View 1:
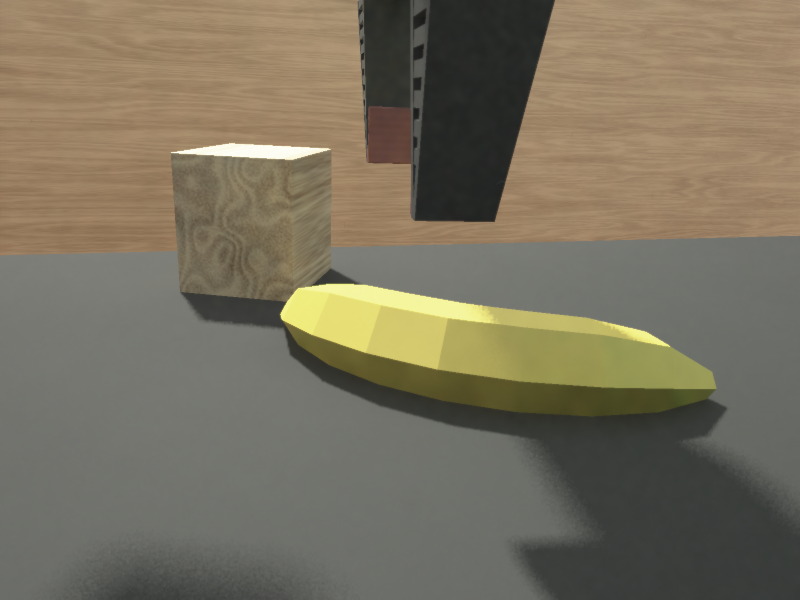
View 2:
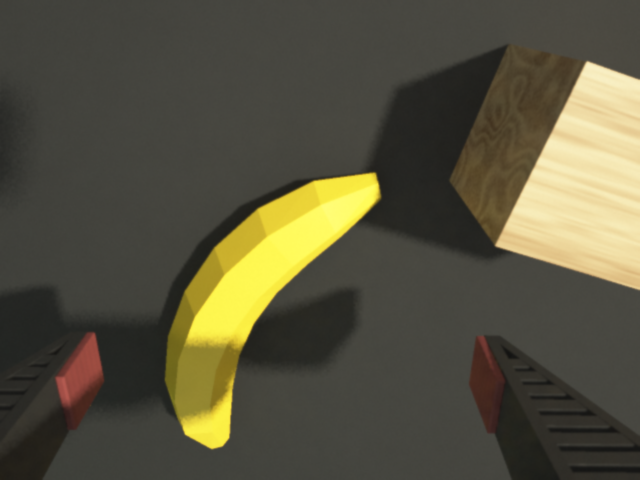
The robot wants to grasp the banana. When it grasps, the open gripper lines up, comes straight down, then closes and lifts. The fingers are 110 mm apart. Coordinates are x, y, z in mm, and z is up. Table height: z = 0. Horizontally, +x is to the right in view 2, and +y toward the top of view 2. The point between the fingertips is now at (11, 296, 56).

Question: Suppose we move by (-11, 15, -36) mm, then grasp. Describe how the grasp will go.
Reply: It slips out of the fingers as they lift.
